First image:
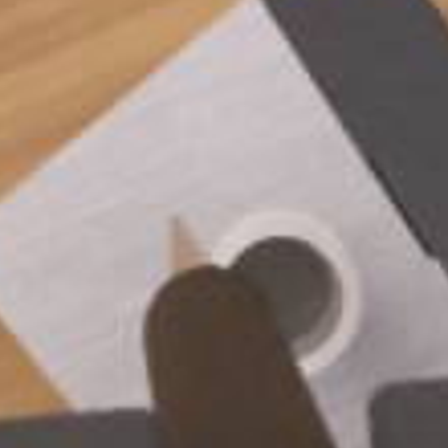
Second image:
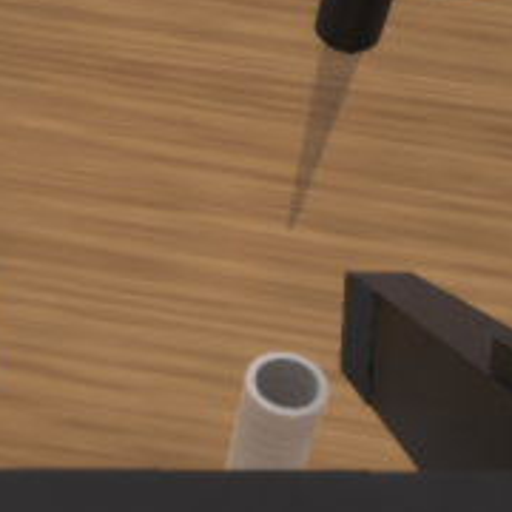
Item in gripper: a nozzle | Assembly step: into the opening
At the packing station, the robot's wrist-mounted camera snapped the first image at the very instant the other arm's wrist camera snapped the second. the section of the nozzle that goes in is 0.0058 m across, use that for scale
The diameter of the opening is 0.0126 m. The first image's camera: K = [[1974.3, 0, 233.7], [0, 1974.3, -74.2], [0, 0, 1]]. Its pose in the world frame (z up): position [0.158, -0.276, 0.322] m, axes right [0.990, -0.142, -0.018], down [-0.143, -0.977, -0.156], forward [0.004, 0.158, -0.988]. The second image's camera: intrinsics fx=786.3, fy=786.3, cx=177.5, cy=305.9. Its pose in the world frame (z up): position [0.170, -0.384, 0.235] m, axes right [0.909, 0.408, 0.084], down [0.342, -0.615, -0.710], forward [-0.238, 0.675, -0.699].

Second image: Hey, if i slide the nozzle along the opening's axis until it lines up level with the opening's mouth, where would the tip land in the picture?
(262,339)

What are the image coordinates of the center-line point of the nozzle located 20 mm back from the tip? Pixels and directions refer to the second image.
(313,145)

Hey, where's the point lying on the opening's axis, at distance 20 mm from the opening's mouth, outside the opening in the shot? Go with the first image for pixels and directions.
(282,305)

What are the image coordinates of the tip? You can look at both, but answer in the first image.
(176,221)

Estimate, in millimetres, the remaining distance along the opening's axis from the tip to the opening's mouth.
28.9 mm

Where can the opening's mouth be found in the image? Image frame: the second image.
(287,382)

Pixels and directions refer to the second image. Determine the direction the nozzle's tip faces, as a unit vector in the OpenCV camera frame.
[-0.07, 0.55, 0.83]

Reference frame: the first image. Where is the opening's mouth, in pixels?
(281,298)

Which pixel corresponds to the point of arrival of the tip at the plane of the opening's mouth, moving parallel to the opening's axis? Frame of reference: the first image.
(189,224)

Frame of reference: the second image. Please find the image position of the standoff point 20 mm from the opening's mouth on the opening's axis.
(307,309)

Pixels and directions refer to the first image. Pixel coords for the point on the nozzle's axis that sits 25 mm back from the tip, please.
(194,281)

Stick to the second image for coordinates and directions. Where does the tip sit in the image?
(289,227)

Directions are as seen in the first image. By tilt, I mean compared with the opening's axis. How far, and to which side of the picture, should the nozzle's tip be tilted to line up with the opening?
6° to the right

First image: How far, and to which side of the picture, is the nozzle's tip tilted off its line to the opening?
6° to the left

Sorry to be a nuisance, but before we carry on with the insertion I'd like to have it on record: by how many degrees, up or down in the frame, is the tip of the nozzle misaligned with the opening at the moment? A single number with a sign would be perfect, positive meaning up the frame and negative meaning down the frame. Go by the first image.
+11°

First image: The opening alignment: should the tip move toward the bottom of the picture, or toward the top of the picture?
Down

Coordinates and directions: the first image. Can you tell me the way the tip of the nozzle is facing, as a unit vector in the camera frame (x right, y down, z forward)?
[-0.08, -0.03, 1.00]

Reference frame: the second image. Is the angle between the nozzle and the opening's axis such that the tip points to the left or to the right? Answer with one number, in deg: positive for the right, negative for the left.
-3

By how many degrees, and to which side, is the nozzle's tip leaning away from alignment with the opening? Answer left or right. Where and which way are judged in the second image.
3 degrees, left

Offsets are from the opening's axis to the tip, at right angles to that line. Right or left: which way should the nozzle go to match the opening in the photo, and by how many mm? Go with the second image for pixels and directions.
Right, 6.7 mm

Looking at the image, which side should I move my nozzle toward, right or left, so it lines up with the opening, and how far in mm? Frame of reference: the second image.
Right, 6.7 mm

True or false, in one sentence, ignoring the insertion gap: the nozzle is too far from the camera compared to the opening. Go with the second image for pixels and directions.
True, it is too far from the camera.

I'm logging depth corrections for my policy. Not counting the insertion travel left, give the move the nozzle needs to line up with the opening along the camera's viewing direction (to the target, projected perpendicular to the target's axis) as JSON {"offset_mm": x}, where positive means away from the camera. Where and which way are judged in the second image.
{"offset_mm": -9.7}
